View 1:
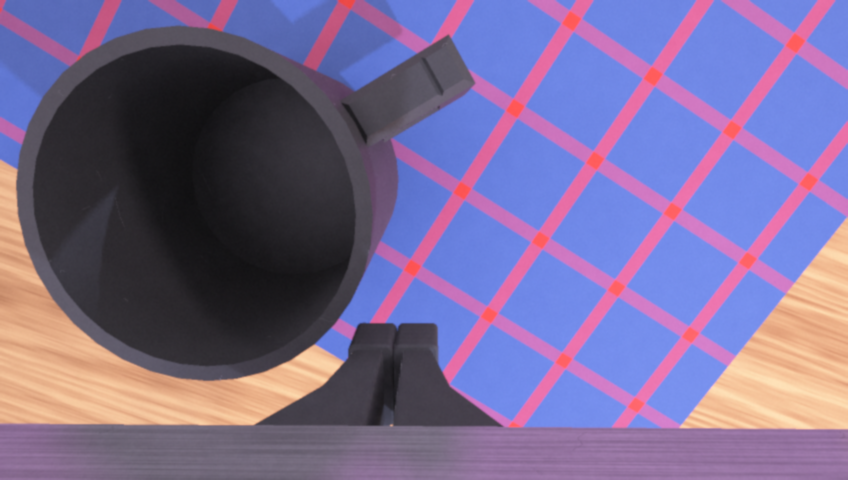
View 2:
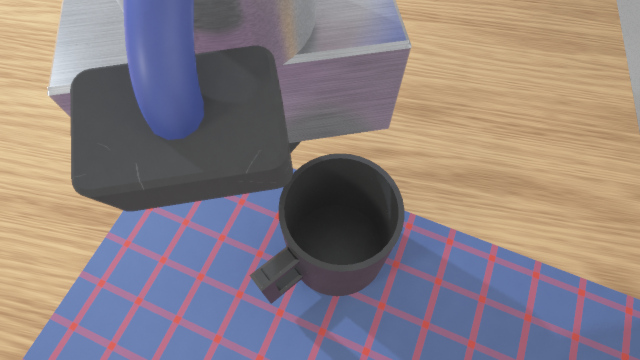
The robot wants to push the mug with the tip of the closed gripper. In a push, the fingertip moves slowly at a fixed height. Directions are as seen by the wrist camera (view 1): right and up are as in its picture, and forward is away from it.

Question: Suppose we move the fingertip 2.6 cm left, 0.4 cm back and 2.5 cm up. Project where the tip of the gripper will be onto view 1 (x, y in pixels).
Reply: (294, 266)

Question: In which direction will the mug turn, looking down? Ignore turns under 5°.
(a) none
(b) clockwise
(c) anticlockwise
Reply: b
